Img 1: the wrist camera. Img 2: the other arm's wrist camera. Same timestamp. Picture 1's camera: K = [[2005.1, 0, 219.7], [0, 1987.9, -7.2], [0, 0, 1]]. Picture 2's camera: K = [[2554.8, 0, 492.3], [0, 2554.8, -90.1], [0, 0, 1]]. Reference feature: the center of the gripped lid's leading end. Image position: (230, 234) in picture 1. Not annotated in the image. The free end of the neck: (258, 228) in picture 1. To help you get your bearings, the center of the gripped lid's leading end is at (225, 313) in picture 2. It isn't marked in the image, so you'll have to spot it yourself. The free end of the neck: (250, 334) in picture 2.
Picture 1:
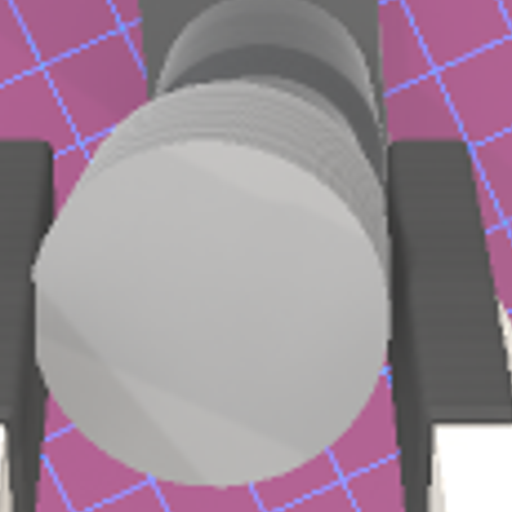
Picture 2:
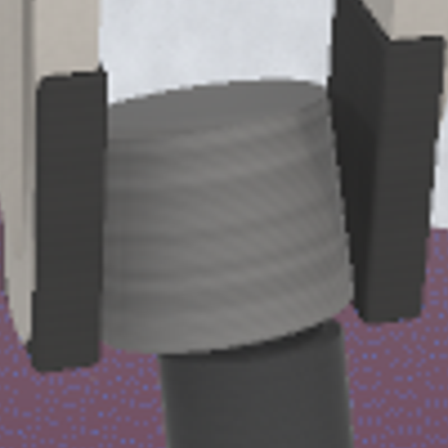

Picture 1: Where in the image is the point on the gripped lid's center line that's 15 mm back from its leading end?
(212, 300)

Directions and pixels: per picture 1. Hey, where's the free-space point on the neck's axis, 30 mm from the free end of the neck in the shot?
(251, 365)

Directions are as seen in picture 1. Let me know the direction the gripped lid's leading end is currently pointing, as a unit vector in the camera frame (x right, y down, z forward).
[0.08, -0.16, 0.98]

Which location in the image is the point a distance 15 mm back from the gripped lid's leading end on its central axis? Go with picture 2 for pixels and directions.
(201, 144)

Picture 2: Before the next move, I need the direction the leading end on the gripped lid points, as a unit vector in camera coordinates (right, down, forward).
[0.12, 0.99, 0.12]

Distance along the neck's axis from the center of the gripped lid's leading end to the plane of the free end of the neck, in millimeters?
2 mm

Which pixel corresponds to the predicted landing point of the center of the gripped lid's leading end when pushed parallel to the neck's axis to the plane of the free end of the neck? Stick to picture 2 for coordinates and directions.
(228, 338)

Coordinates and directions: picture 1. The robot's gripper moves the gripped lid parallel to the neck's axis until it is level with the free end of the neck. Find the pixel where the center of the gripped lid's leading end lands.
(231, 226)

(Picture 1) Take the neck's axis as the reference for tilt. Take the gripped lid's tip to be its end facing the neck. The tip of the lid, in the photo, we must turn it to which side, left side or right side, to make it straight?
left

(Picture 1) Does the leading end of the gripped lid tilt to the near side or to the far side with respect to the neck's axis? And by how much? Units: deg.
near side, 1°

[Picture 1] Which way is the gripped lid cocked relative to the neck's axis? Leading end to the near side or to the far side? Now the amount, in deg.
near side, 1°

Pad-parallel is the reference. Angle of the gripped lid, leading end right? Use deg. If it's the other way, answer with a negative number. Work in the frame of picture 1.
5
